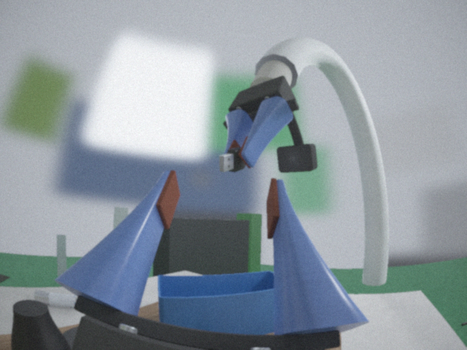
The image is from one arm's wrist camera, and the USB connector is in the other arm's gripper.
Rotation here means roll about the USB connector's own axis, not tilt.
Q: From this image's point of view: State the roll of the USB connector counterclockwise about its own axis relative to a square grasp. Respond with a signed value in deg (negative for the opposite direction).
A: -16

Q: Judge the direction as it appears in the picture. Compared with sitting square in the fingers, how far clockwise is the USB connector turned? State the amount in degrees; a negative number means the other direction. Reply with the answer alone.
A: 16

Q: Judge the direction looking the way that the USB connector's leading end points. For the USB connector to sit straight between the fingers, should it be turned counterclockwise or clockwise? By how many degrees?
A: 16° clockwise

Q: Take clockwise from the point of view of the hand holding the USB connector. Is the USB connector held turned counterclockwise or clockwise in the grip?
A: counterclockwise
